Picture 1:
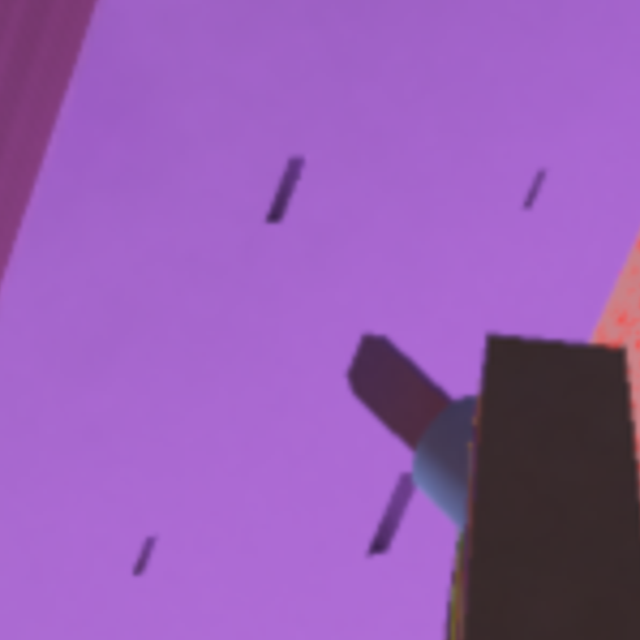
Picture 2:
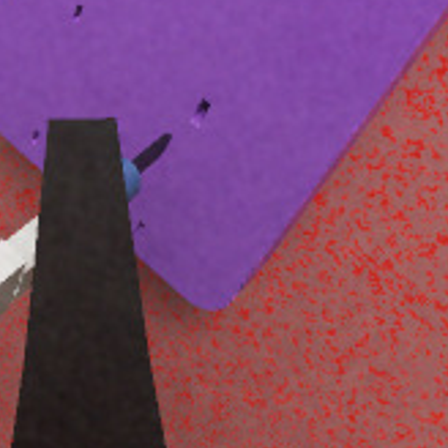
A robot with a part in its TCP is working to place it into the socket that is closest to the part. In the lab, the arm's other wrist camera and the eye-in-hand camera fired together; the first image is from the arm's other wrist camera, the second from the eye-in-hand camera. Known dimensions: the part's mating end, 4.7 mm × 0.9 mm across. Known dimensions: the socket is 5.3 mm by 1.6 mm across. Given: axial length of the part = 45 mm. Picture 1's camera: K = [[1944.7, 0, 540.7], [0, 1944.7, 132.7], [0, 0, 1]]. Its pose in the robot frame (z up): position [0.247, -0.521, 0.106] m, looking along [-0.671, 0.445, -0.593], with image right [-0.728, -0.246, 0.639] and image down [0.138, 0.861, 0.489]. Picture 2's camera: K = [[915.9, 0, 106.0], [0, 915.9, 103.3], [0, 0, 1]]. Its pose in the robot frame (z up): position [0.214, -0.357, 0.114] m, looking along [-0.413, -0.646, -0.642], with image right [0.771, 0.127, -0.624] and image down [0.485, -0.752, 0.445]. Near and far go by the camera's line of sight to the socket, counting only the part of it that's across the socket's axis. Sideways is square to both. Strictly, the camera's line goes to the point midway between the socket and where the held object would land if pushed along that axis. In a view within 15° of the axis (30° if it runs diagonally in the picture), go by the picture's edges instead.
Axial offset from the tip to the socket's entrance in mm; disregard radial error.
14.0 mm
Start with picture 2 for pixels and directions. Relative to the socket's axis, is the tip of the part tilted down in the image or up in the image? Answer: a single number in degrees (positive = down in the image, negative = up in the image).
-0.4
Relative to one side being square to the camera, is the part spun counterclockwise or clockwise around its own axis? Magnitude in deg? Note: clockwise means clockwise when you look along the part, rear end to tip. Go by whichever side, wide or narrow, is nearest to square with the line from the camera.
Can't tell exactly from this view: probably between 6.0° clockwise and 26.0° counterclockwise. I'd look again from closer, or from another side.
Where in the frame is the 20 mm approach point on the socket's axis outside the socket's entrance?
x=123, y=174
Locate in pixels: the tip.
x=166, y=141
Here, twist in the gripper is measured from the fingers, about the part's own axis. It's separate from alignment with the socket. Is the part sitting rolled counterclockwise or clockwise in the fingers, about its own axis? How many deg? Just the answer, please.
clockwise, 21.2°
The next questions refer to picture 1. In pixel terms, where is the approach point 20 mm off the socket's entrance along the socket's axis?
x=454, y=341
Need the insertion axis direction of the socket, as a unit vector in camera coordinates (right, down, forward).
[-0.64, -0.49, 0.59]
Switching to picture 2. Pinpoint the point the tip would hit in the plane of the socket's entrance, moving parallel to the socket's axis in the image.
x=219, y=99
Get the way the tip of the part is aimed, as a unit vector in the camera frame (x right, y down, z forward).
[0.62, -0.45, 0.64]
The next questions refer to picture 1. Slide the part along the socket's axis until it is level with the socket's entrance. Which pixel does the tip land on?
x=246, y=247
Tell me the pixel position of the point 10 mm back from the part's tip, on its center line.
x=445, y=438
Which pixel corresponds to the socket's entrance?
x=286, y=190
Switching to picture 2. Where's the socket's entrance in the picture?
x=200, y=112
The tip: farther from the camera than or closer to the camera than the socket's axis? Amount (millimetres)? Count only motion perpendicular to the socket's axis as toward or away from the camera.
closer, 5.2 mm
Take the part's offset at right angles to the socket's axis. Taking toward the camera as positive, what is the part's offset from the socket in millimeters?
5.2 mm
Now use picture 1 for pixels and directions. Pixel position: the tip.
x=357, y=354
